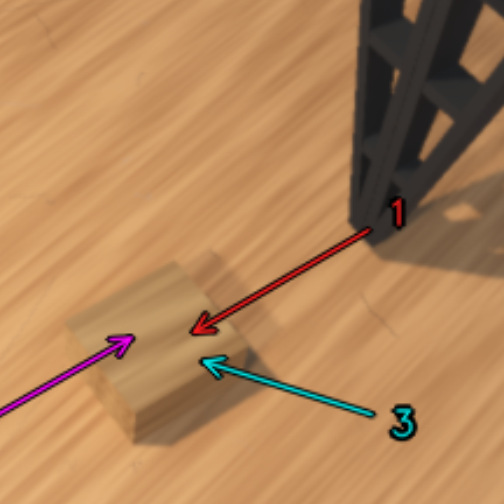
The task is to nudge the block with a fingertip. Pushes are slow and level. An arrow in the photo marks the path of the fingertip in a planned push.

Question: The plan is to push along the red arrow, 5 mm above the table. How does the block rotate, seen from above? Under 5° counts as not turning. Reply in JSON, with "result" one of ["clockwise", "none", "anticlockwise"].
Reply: {"result": "none"}
